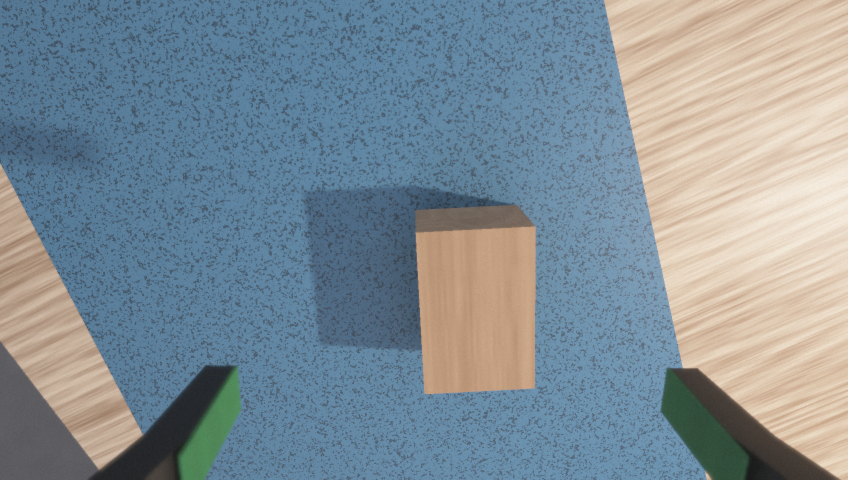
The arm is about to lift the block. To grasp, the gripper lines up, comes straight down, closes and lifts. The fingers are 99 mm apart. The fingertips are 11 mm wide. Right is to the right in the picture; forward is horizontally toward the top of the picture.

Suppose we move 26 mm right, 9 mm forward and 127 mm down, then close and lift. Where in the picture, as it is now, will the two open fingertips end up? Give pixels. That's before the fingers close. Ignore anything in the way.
(380, 220) and (601, 223)

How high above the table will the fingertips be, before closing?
22 mm

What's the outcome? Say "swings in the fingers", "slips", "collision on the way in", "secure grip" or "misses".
secure grip
